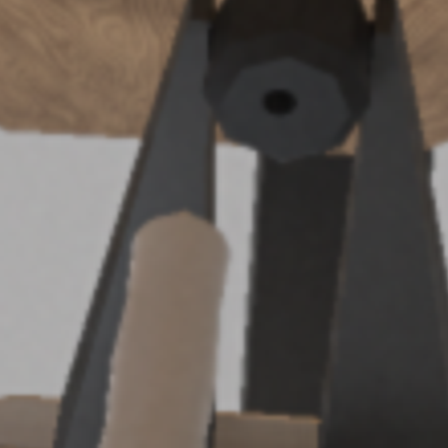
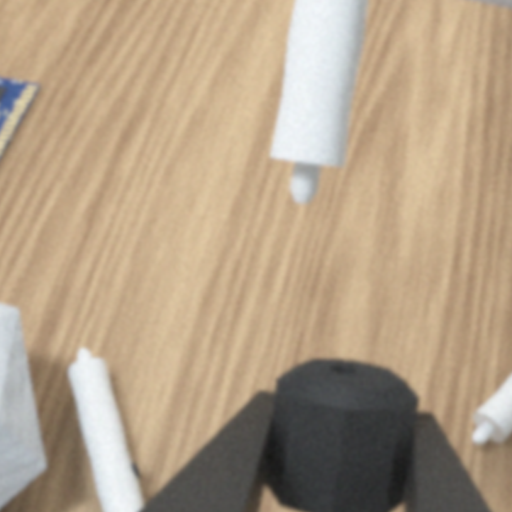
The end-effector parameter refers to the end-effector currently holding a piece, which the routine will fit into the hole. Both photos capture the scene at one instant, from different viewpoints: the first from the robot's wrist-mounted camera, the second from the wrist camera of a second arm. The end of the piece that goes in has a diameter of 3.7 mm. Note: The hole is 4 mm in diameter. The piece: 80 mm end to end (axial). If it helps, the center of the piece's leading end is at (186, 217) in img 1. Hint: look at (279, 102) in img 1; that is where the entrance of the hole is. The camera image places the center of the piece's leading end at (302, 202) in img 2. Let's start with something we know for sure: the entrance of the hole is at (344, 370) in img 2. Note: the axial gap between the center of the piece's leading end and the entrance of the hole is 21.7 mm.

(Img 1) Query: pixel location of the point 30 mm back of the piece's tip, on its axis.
(156, 430)

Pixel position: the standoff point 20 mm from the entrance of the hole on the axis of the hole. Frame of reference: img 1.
(268, 219)

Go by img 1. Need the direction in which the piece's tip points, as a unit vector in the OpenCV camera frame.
[0.06, -0.67, 0.74]

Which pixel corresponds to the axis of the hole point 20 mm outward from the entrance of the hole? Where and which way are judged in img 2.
(363, 224)

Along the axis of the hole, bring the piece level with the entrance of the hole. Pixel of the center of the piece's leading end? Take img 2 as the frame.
(283, 360)

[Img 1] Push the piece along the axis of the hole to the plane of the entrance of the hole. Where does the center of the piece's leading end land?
(205, 90)

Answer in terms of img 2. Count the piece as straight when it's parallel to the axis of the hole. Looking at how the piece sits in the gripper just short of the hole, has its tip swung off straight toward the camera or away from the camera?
Its tip has swung 2° toward the camera.

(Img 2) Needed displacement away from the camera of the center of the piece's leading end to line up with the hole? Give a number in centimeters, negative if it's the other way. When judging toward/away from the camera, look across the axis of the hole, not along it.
-0.12

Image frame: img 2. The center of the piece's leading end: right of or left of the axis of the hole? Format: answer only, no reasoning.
Left

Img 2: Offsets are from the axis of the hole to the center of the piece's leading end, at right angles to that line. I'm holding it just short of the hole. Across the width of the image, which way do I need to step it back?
To the right.

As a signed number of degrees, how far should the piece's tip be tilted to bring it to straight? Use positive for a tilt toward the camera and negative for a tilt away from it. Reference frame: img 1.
+2°

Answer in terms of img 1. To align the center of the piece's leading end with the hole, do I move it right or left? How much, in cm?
Right, 0.86 cm

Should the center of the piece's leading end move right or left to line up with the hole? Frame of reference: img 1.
Right
